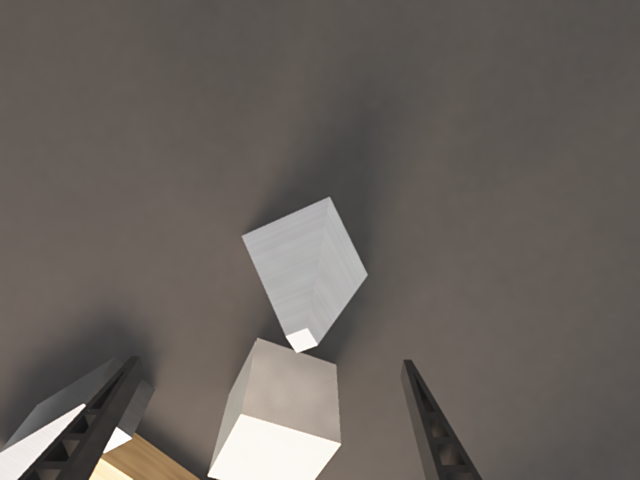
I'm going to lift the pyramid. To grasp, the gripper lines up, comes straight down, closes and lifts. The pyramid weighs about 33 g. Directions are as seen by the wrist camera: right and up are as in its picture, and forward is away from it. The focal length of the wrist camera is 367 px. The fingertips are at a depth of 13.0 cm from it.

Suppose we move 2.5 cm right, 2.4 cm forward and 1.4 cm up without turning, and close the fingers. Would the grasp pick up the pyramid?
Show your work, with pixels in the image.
Open fingertips: [230, 312] and [448, 315]
Their height above the table: 1.6 cm
Way in: clear.
The fingers overlap it by 1.5 cm from their tips.
They meet a corner or a slope.
That's too steep for friction to hold.
Answer: No.
